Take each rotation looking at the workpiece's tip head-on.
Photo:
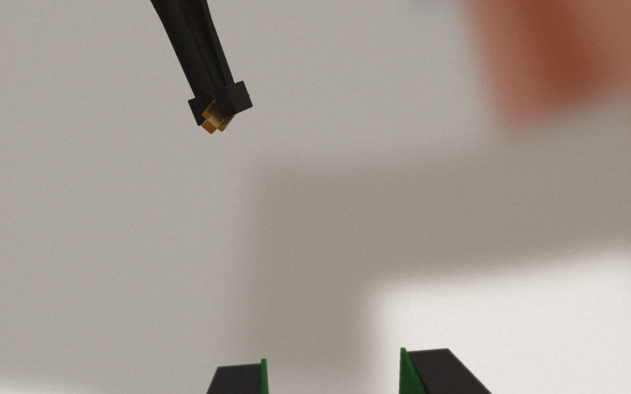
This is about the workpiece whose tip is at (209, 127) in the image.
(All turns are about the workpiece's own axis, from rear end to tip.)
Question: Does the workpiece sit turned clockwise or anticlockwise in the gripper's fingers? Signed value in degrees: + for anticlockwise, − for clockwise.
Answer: 20

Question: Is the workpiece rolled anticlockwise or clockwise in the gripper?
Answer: anticlockwise
